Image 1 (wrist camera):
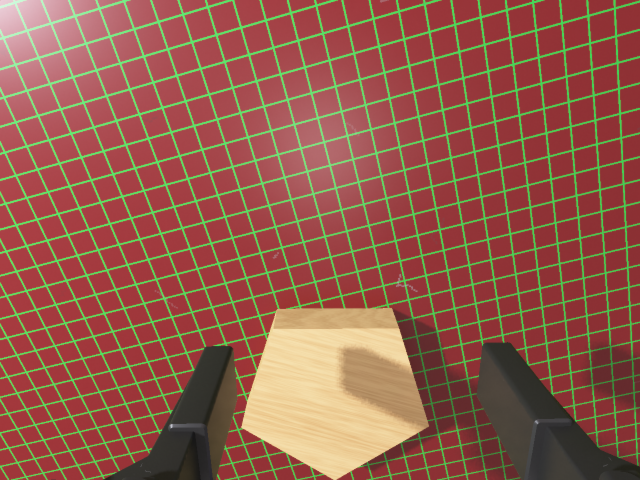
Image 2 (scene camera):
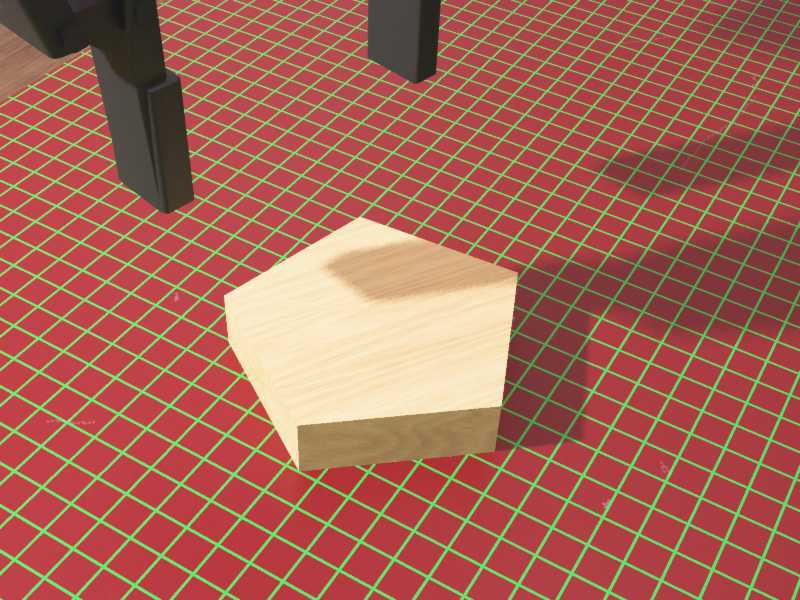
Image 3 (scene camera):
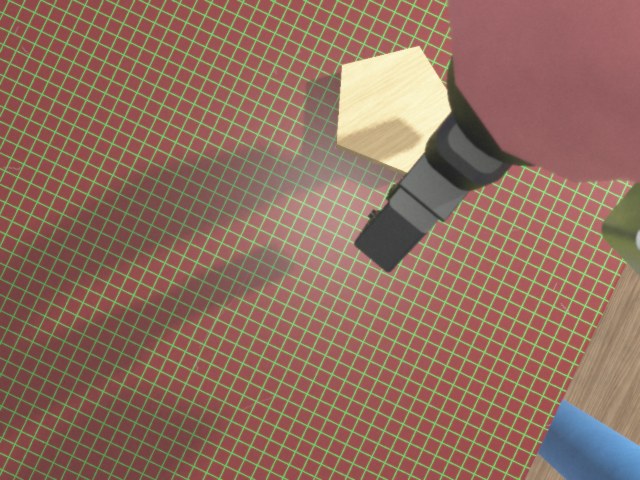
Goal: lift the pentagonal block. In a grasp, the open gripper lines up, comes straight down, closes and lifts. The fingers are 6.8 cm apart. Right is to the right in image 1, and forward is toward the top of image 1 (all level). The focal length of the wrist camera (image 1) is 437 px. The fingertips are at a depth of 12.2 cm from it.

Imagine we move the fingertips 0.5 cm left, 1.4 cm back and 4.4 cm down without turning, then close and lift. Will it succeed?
Yes.

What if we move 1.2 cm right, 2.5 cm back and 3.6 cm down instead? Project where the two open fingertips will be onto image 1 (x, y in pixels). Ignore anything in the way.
(289, 372) and (470, 370)

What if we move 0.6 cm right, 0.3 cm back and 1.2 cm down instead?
(263, 360) and (484, 357)

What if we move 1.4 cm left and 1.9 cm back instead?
(193, 429) and (425, 426)

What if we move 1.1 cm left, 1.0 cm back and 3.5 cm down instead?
(223, 339) and (411, 336)

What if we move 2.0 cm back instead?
(239, 431) and (471, 428)
